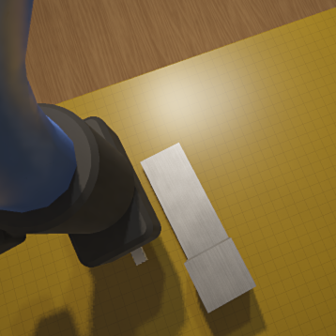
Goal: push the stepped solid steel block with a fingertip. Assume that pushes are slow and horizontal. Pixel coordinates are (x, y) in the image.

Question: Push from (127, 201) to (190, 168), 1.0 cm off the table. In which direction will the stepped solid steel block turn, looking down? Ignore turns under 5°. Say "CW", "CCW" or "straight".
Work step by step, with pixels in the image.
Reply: In the image, it goes mostly right.
The center of mass is at (205, 242).
The push's line passes above the center of mass.
Pushing right, above the center of mass, turns it clockwise.
Answer: CW
